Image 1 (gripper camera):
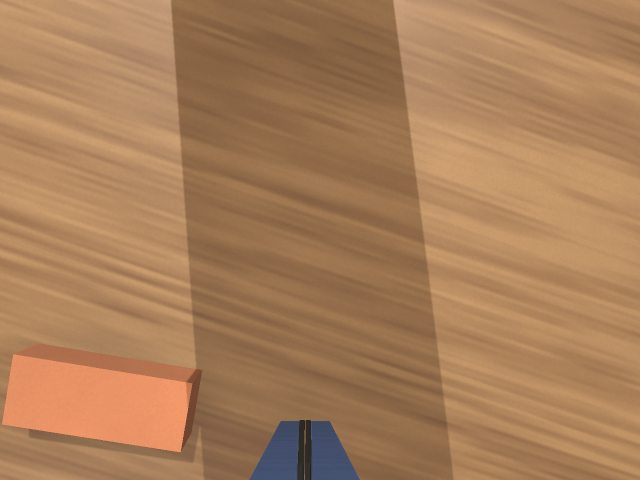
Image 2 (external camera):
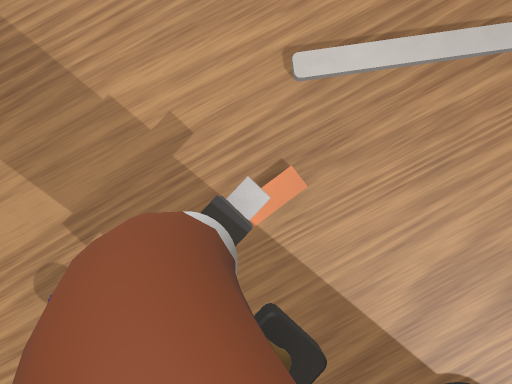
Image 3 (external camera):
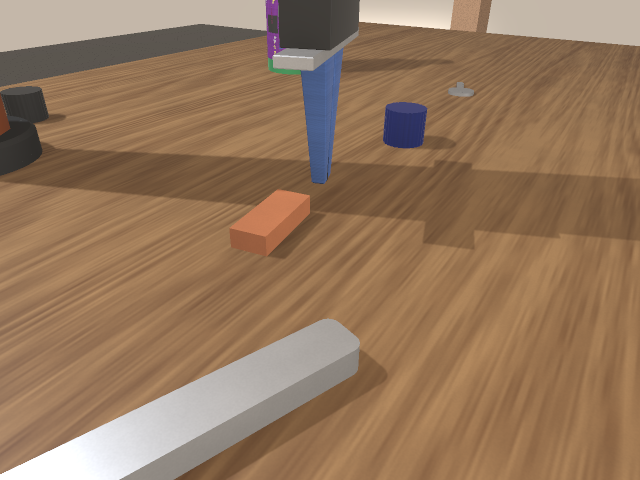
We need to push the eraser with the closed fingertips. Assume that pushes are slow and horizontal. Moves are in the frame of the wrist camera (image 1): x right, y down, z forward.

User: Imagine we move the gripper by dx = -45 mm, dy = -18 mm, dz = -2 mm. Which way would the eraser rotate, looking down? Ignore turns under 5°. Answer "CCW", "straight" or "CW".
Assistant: CCW

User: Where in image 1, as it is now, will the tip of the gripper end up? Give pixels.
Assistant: [158, 377]

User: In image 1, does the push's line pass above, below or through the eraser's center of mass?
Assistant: Above it

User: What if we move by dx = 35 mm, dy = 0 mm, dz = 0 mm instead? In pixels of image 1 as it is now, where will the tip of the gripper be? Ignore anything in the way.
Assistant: [420, 432]

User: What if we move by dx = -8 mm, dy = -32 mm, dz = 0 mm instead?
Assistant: [280, 329]
